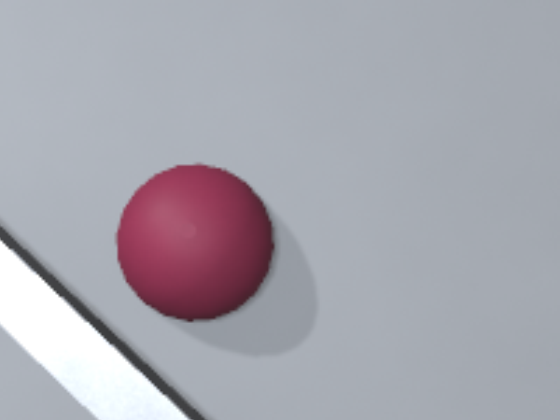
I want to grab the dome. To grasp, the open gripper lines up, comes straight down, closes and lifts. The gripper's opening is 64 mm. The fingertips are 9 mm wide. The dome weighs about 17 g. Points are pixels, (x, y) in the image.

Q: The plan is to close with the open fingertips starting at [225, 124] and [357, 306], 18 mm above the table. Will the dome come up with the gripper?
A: No.
